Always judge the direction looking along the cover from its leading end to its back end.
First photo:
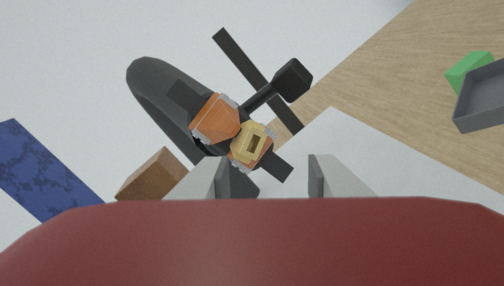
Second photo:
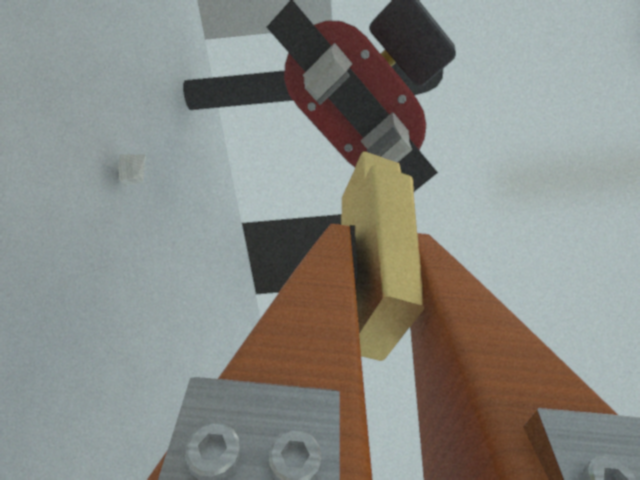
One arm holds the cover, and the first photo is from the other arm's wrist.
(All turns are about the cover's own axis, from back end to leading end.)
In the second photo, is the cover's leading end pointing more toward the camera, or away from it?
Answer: away
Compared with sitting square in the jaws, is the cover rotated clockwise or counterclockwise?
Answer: counterclockwise
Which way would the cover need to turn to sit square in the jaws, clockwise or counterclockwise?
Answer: clockwise
